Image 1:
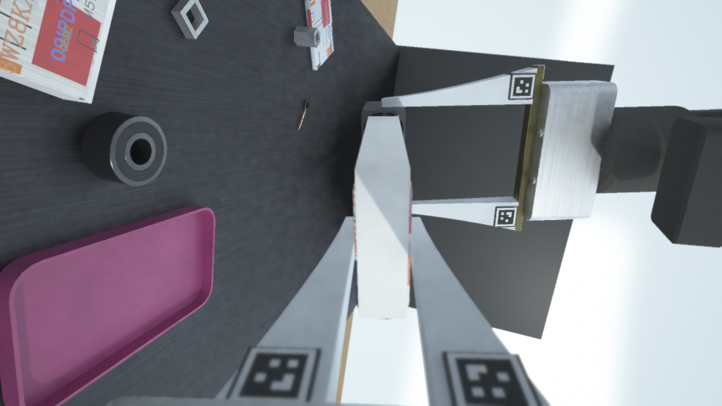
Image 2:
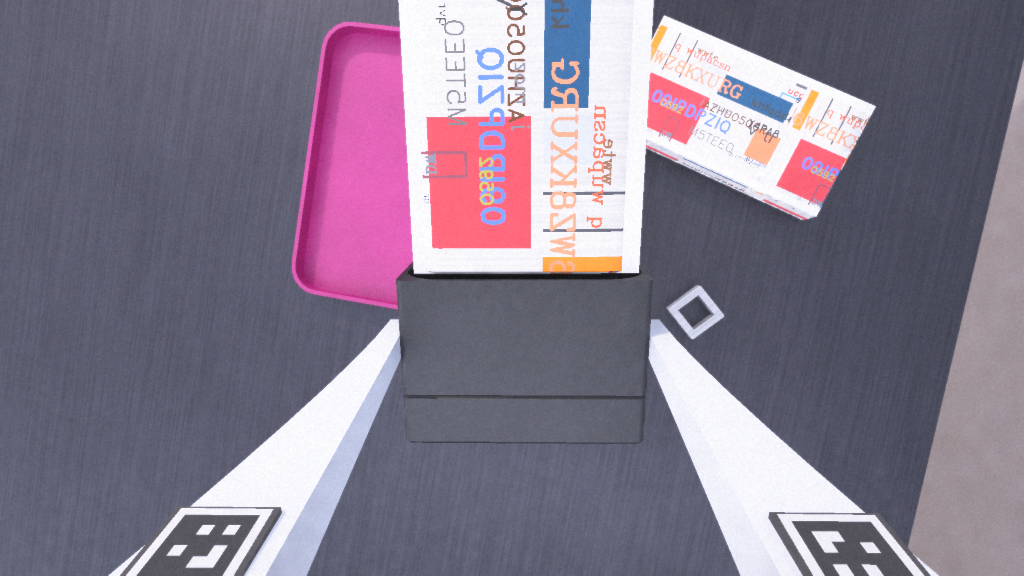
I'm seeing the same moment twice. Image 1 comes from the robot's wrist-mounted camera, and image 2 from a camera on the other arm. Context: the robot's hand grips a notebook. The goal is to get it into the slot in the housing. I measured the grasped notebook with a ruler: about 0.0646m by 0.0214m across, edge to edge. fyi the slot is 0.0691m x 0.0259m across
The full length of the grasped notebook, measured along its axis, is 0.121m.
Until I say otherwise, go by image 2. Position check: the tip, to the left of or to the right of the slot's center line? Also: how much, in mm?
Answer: 0 mm

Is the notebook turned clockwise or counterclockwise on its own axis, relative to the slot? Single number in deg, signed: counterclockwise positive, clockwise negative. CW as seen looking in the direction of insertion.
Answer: 0

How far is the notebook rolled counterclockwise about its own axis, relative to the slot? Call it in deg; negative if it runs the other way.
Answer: 0

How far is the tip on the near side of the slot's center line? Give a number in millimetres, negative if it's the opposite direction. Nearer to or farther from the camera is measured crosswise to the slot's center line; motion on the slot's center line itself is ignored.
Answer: 0

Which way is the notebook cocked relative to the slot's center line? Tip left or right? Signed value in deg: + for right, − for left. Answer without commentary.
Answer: 0

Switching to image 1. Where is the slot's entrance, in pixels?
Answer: (383, 164)

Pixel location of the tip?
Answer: (383, 164)

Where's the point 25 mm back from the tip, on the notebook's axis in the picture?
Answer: (383, 175)

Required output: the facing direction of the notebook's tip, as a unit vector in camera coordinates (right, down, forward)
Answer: [0.06, -0.36, 0.93]

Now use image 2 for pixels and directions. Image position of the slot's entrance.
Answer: (524, 269)

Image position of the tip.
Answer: (524, 265)

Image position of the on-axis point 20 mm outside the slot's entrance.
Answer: (523, 202)

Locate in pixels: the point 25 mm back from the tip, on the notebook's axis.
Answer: (523, 180)

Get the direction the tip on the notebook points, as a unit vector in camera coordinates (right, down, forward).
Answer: [0.01, 0.97, 0.26]

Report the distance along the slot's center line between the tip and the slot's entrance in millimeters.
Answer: 1 mm

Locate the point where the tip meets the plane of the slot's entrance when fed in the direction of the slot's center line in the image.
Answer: (524, 269)

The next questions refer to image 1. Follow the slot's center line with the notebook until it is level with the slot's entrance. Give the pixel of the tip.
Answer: (383, 164)

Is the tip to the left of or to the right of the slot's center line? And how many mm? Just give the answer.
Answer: 0 mm
